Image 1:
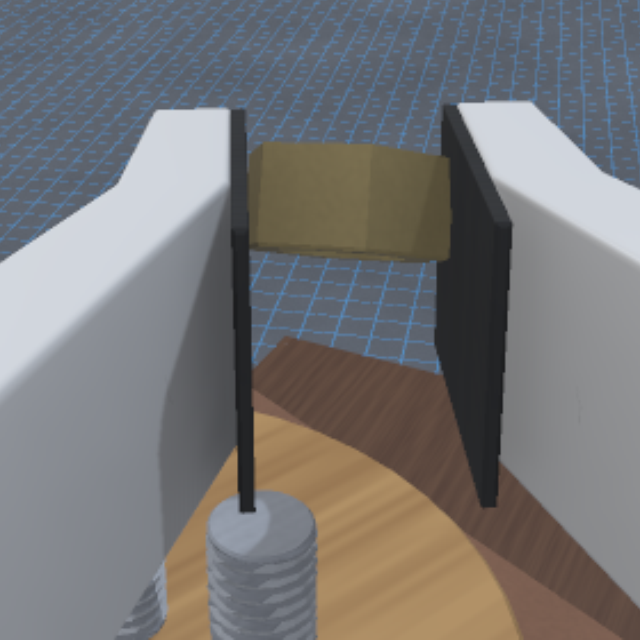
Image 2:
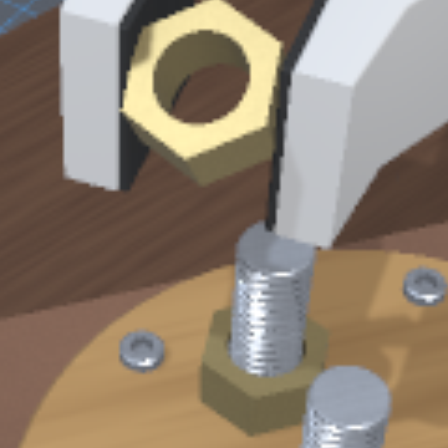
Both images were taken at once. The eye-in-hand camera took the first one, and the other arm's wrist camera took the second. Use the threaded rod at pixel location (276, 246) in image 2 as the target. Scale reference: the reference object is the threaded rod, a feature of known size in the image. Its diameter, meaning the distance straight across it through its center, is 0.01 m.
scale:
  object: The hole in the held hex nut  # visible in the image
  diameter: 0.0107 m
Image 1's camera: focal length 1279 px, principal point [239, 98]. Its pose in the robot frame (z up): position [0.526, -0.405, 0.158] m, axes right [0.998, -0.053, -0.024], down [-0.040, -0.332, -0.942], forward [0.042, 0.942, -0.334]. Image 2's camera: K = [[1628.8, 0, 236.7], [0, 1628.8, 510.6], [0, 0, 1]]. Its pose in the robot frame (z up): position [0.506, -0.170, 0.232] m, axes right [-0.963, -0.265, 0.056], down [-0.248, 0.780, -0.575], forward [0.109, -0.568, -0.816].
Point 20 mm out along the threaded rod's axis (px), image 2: [290, 122]
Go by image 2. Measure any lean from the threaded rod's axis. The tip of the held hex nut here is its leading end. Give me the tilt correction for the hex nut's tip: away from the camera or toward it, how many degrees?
Toward the camera, 27°
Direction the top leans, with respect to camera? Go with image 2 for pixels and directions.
Toward the camera.
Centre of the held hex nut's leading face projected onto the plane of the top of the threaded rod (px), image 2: [208, 256]
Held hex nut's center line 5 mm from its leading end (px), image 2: [207, 90]
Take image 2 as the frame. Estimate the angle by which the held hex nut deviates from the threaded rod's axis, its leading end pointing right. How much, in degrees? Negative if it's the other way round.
12
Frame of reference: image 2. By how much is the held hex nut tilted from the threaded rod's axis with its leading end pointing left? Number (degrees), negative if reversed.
-12
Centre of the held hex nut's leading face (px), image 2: [217, 109]
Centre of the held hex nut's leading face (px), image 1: [342, 255]
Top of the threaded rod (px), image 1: [261, 522]
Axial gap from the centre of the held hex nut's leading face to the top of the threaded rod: 23.4 mm
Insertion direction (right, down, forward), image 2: [-0.06, 0.58, 0.82]
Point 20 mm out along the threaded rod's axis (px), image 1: [256, 320]
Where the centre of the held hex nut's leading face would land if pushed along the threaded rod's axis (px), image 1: [341, 486]
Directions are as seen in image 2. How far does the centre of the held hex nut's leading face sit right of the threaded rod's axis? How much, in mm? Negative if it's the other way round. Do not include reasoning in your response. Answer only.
-8.4
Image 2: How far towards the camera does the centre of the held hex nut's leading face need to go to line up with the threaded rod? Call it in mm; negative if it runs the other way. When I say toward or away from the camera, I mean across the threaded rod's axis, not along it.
-2.7
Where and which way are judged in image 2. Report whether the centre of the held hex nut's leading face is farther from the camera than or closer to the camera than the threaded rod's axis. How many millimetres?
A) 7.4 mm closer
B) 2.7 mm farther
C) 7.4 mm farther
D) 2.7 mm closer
D
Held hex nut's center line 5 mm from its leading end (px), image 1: [345, 196]
